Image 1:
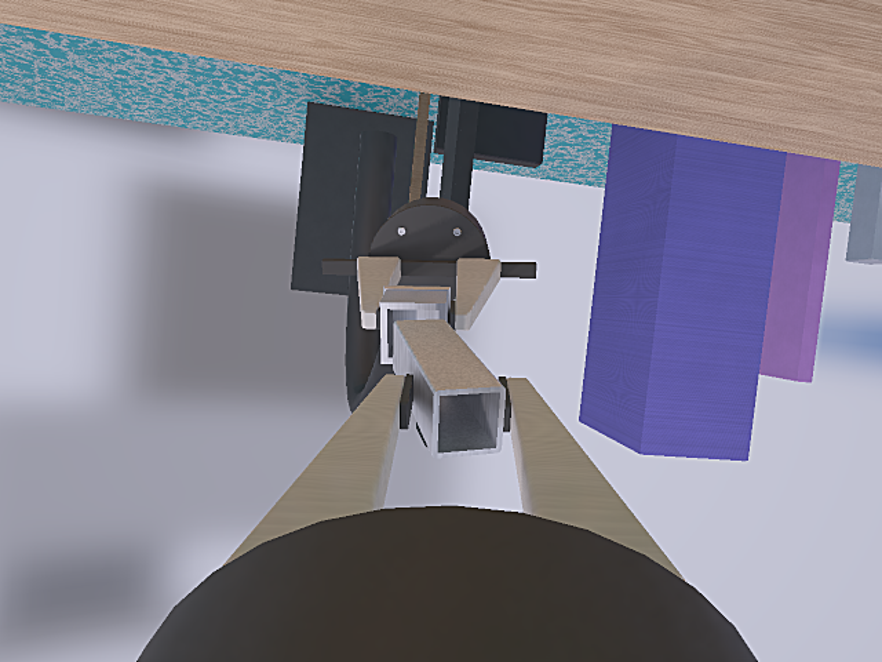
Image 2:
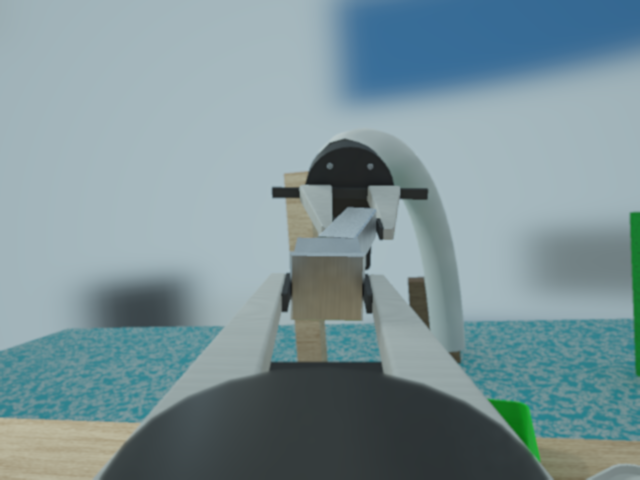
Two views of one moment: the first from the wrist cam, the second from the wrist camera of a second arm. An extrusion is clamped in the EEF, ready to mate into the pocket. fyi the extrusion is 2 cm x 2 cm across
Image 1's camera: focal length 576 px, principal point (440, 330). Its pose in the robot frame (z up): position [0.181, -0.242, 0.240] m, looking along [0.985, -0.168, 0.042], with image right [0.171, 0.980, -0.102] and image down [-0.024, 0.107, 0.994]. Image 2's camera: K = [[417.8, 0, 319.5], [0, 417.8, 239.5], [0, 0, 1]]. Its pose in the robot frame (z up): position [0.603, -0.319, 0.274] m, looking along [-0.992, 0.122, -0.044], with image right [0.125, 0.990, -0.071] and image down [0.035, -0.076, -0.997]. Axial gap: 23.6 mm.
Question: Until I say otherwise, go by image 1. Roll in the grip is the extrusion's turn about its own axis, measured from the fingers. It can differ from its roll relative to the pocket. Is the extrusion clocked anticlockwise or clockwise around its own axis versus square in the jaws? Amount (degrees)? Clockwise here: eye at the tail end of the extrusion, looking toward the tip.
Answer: clockwise, 1°

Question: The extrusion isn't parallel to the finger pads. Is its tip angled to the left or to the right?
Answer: left

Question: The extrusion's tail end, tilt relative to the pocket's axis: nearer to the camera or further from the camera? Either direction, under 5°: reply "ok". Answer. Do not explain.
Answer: ok

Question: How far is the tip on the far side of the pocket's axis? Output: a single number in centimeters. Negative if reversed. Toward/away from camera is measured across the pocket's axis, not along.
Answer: -0.45

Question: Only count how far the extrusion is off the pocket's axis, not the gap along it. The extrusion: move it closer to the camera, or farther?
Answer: Farther

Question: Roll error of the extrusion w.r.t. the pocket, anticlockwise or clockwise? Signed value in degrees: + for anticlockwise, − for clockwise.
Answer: -2

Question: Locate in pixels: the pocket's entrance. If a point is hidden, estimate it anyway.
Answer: (413, 334)

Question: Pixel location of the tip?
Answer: (419, 345)

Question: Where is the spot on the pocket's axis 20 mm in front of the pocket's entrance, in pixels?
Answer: (408, 351)

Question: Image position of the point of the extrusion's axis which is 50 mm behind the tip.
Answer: (454, 399)

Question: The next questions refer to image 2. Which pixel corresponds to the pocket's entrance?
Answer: (327, 266)

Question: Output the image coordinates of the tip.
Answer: (336, 255)

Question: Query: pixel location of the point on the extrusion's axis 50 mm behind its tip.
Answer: (356, 229)

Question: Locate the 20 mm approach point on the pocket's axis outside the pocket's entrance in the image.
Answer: (327, 251)

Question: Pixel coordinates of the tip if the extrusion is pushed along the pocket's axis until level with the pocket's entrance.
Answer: (336, 273)

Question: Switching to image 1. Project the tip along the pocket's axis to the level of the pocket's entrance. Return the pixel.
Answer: (423, 326)

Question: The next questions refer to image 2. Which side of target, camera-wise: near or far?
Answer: Far.
